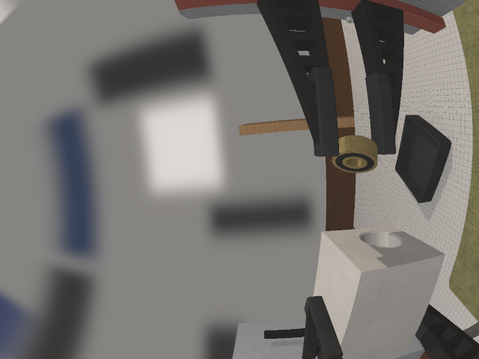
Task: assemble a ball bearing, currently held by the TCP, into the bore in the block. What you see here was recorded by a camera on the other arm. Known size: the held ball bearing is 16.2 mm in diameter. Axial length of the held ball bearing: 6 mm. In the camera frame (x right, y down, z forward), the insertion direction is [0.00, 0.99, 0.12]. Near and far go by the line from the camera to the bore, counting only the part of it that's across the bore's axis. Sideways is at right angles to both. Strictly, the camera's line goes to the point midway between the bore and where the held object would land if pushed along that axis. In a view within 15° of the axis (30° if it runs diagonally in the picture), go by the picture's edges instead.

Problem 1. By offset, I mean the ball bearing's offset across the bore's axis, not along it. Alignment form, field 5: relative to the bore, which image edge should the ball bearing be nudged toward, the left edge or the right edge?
Right edge
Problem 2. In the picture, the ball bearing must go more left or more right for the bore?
More right
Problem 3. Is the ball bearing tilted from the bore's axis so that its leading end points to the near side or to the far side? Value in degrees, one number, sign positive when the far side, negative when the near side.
-29
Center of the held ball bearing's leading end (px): [354, 162]
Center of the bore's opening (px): [381, 238]
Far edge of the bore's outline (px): [381, 231]
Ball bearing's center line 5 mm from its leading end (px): [355, 150]
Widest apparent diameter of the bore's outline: 41 px
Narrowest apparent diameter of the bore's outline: 15 px
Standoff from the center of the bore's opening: 28 mm
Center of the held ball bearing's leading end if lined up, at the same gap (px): [389, 164]
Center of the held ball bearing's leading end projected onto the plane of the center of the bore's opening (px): [347, 240]
